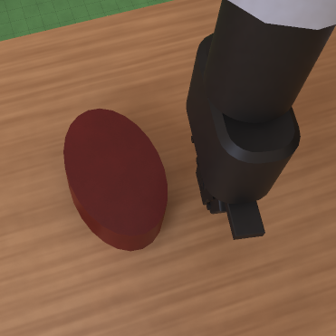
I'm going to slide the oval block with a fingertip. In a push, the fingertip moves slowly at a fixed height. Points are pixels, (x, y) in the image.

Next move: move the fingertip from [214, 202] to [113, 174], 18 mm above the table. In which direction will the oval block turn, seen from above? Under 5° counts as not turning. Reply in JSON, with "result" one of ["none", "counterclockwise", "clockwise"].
{"result": "none"}
